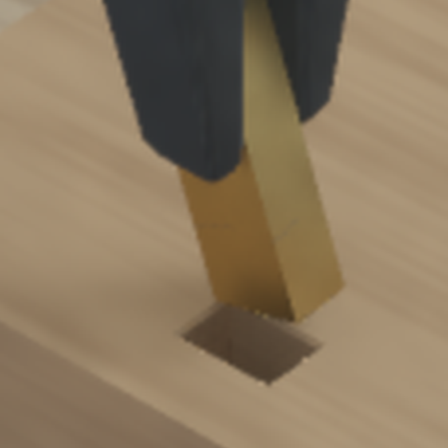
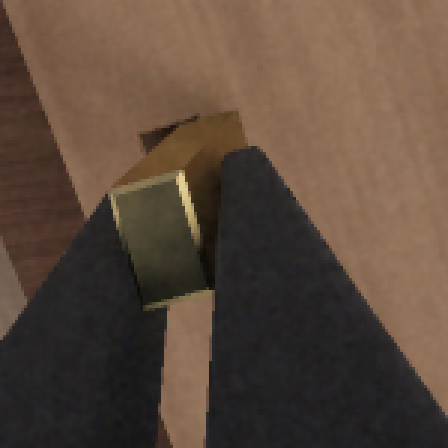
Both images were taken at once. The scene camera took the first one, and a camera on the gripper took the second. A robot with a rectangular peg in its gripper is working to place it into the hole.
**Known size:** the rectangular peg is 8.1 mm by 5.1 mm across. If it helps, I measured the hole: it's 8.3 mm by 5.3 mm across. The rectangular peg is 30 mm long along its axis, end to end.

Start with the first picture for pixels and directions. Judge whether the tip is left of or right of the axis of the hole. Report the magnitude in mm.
right, 2.3 mm

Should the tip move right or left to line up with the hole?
left

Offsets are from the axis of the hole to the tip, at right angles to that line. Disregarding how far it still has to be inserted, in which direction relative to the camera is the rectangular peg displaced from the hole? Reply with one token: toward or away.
away

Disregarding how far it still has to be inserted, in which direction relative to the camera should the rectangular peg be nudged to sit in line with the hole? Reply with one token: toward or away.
toward

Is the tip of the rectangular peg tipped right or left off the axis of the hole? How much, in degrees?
right, 13 deg

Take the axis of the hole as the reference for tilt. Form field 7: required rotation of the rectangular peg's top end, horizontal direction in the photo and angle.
Right, 13°

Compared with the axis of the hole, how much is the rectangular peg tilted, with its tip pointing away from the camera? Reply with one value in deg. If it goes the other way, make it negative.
-8

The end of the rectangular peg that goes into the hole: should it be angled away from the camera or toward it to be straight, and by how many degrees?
Away from the camera, 8°

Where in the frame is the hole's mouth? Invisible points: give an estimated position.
[248, 339]

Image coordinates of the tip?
[281, 298]

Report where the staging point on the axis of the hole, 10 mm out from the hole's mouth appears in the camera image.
[246, 227]

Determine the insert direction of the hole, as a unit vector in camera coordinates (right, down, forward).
[-0.03, 0.82, 0.57]

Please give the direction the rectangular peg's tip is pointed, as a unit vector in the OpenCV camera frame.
[0.20, 0.87, 0.45]

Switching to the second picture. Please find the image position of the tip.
[222, 161]

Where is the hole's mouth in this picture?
[183, 170]

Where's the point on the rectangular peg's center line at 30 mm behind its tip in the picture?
[161, 241]

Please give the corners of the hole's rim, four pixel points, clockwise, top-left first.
[139, 137], [197, 119], [226, 202], [170, 219]

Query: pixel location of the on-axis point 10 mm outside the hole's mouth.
[178, 221]

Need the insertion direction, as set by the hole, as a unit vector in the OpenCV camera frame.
[-0.01, -0.24, 0.97]

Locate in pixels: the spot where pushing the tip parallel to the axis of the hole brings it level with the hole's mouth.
[223, 155]

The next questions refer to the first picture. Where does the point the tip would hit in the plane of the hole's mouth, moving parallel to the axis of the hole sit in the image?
[281, 311]
